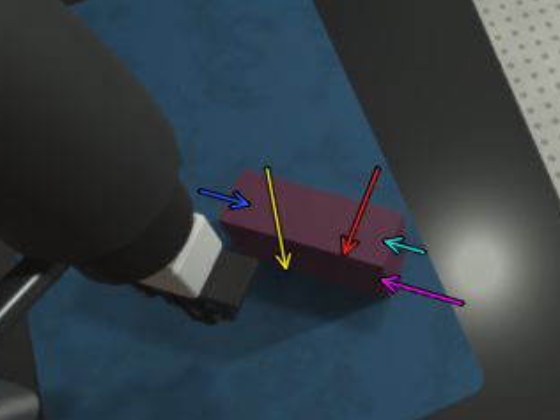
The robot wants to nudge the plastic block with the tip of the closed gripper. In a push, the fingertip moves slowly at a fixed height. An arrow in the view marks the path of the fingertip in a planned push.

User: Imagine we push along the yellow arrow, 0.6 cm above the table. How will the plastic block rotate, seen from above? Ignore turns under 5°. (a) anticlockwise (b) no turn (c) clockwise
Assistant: a
